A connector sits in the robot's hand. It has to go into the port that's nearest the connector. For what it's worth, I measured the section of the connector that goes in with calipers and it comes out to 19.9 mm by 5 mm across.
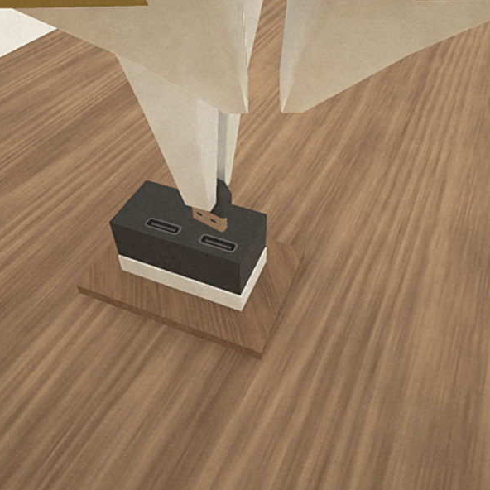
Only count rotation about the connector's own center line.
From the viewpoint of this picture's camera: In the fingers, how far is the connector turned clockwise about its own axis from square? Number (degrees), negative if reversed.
+11
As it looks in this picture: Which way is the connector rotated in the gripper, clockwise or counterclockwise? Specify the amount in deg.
Clockwise, 11 degrees
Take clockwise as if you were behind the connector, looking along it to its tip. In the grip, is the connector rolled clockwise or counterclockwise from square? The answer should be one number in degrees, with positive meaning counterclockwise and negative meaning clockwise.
-11
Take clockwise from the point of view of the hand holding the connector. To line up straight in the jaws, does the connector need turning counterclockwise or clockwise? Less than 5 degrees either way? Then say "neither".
Counterclockwise
